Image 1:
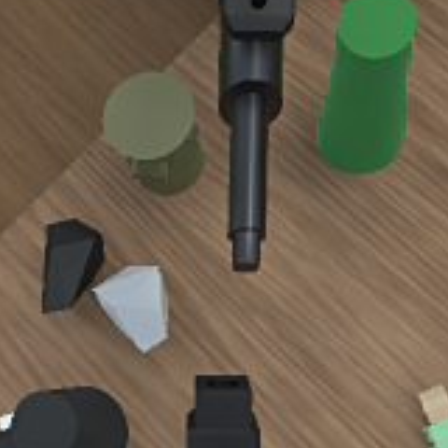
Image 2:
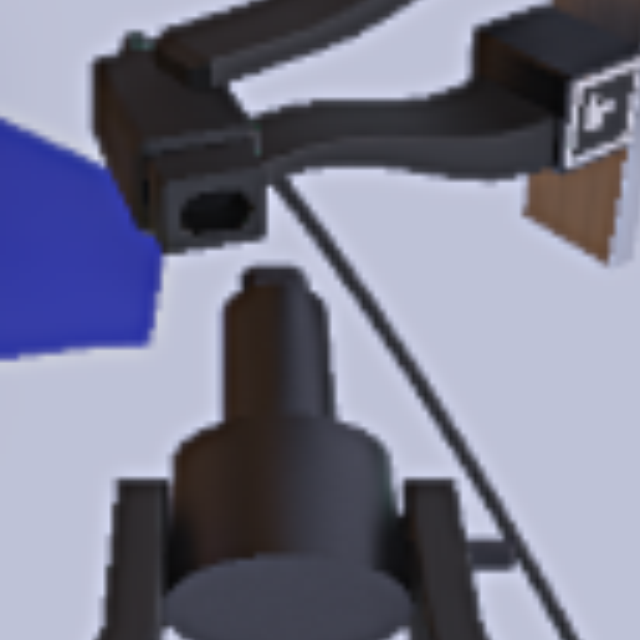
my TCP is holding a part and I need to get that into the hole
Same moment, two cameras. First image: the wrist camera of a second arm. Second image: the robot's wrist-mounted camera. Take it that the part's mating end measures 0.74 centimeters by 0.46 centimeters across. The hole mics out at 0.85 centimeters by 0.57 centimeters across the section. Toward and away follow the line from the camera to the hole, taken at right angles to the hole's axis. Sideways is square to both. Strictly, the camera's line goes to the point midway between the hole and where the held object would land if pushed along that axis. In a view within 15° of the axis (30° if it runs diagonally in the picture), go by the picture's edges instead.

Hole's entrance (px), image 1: (222, 382)
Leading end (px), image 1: (245, 267)
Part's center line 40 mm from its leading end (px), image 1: (251, 53)
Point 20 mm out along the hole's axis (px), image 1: (222, 272)
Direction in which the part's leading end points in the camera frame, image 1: [-0.03, 0.99, -0.11]
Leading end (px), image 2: (273, 281)
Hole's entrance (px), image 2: (216, 213)
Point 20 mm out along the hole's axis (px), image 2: (270, 309)
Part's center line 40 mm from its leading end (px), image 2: (284, 545)
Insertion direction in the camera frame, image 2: [-0.30, -0.51, 0.81]
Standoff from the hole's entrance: 0.0207 m
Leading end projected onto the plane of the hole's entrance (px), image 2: (216, 183)
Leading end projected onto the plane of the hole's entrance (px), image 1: (244, 382)
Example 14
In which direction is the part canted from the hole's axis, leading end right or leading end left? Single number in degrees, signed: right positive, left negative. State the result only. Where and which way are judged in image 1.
-1
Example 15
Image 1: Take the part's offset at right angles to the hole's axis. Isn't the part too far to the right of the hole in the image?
Yes
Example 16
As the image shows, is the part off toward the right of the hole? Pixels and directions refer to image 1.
Yes
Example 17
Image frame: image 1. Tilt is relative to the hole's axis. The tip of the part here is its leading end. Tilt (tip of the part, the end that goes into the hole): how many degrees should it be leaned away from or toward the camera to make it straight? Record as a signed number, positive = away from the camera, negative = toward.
17°
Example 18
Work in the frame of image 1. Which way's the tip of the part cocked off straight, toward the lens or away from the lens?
Toward
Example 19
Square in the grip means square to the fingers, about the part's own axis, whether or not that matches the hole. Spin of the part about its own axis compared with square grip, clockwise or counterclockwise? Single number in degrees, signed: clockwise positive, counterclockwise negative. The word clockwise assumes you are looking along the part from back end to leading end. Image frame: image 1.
0
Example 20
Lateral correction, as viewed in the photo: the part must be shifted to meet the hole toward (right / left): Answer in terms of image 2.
Left
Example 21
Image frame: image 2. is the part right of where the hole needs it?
yes
